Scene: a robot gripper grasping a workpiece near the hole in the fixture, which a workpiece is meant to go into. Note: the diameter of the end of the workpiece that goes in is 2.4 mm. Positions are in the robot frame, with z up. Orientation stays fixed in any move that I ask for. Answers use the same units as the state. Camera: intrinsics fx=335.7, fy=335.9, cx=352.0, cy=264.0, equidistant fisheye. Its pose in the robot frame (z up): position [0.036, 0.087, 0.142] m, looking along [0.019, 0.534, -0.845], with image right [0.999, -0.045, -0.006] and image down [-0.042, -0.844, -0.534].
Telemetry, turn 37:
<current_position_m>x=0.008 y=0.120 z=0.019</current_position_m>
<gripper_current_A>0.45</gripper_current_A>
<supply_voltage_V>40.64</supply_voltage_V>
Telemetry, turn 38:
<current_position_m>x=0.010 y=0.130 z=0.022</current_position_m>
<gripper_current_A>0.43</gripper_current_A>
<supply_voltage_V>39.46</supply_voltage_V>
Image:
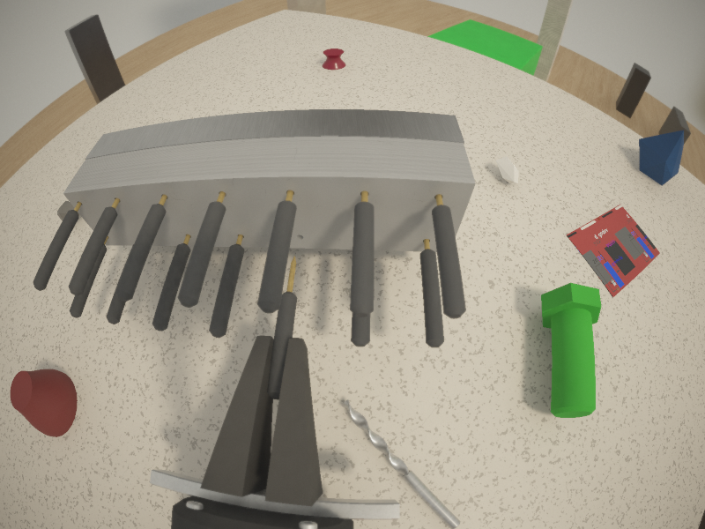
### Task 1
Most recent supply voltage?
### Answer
39.46 V
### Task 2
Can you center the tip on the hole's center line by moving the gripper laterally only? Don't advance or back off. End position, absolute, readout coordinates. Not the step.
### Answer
x=0.011 y=0.130 z=0.024
